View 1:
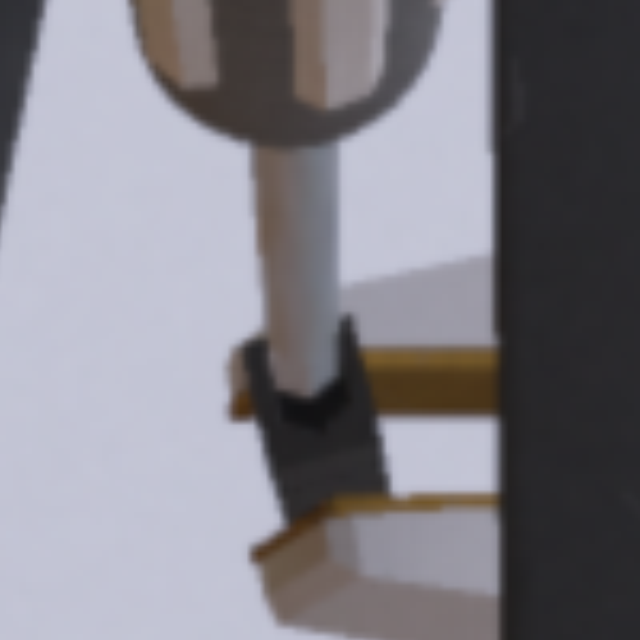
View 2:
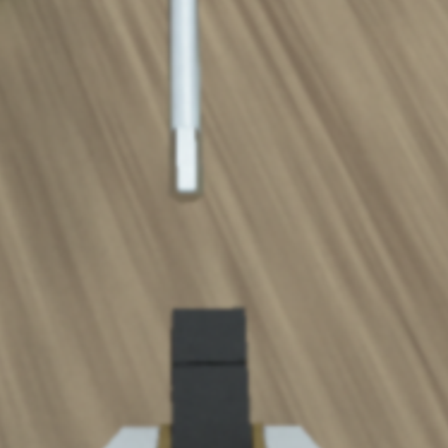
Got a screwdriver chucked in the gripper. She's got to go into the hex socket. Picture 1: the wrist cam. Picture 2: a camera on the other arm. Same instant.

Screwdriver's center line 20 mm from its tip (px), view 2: (184, 73)
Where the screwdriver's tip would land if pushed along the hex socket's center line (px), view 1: (318, 425)

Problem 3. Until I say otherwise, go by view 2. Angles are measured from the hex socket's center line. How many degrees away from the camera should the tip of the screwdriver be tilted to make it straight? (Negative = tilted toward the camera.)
-3.0°

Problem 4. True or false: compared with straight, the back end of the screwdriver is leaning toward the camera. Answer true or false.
true
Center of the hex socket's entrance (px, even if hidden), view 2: (207, 321)
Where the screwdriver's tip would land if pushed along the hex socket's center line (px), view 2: (188, 321)

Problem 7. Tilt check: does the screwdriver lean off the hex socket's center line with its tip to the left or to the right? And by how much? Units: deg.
0.0°

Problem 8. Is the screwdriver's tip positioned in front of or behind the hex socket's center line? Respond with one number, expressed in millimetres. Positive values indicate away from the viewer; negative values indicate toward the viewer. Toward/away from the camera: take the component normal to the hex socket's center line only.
0
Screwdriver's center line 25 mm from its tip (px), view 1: (298, 254)
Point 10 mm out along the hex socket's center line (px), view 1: (302, 357)
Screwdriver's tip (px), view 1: (303, 363)
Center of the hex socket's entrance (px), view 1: (310, 391)
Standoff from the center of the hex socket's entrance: 18 mm
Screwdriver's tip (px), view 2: (186, 197)

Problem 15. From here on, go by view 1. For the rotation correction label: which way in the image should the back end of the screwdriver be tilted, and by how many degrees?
Left, 2.9°

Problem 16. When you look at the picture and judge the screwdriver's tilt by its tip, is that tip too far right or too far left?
The tip is too far left.

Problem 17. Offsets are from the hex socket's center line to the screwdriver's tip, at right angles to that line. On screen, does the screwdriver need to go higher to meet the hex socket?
Yes

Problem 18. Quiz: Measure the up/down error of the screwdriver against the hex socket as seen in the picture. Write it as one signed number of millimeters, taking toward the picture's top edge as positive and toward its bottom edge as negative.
-2 mm
